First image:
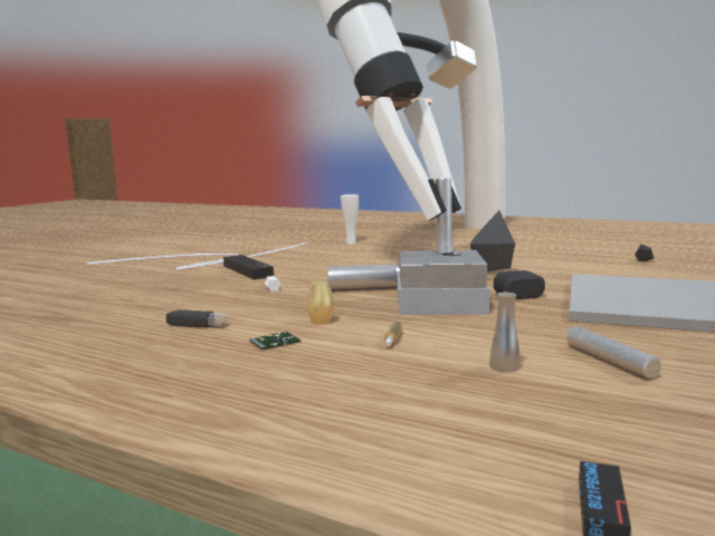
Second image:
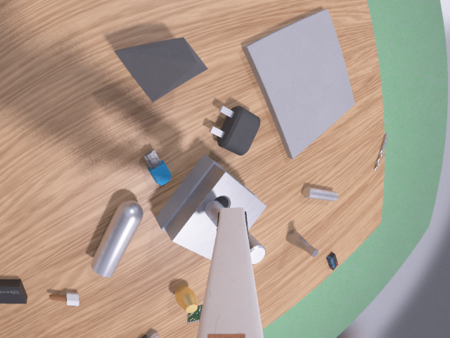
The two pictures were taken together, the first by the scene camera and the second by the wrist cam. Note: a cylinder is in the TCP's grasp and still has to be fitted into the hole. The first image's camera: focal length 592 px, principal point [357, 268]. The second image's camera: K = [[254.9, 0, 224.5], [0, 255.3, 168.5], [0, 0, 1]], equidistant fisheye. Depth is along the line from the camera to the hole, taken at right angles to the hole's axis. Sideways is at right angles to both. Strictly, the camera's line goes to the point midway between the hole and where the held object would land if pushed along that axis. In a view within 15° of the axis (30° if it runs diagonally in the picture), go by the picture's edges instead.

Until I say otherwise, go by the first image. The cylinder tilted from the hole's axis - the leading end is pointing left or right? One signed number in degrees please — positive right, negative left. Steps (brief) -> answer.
Leading end at [445, 252]
50 mm back along its center line: [443, 202]
If it were straight, that would be at [445, 202]
The difference has a component of 1.8 px left
At about 1.02 px/mm, that's 1.8 / 1.02 = 1.8 mm
Its back end leans asin(1.8 / 50) = 2° that way, so its leading end points right
So: +2
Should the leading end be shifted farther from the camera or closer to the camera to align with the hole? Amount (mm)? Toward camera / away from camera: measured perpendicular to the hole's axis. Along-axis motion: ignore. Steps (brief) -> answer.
The first image: leading end at [445, 252], hole at [452, 254]
The second image: leading end at [212, 208], hole at [221, 205]
Let g be the gap along the axis, d the offset away from the first image's camera, and s the offset to the right in the first image
s ≈ -6.7 mm
In the first image it looks 1.5 mm out along the axis: 0.98 g + 0.19 d = 1.5
In the second image it looks -4.3 mm out along the axis: 0.62 g - 0.79 d = -4.3
Solving: g = 0.4 mm, d = 5.8 mm
So: 5.8 mm closer
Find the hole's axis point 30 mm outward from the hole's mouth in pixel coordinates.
[452, 224]
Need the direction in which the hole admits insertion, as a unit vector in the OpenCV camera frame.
[0.02, 0.98, 0.21]
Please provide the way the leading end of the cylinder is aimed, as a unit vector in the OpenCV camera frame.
[0.06, 0.98, 0.19]
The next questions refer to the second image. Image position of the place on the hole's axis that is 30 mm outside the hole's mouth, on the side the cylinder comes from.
[237, 220]
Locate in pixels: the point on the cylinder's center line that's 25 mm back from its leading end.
[224, 221]
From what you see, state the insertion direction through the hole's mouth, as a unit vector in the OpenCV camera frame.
[-0.47, -0.30, 0.83]
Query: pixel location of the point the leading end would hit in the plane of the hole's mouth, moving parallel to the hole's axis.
[212, 207]
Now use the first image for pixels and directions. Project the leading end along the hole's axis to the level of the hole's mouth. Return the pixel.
[445, 252]
